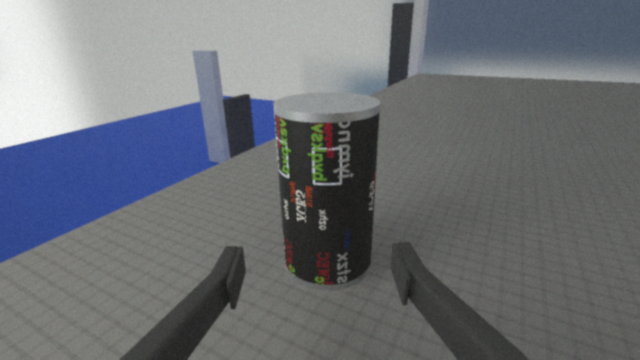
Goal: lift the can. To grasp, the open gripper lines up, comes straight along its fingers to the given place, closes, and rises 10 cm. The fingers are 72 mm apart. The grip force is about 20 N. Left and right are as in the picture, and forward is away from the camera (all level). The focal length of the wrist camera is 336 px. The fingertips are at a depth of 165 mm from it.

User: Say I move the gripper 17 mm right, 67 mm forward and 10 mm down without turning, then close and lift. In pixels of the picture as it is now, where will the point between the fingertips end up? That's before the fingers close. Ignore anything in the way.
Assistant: [343, 208]

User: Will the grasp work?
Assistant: No.

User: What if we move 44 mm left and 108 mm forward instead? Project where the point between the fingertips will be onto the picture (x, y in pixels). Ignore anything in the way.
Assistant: [263, 172]
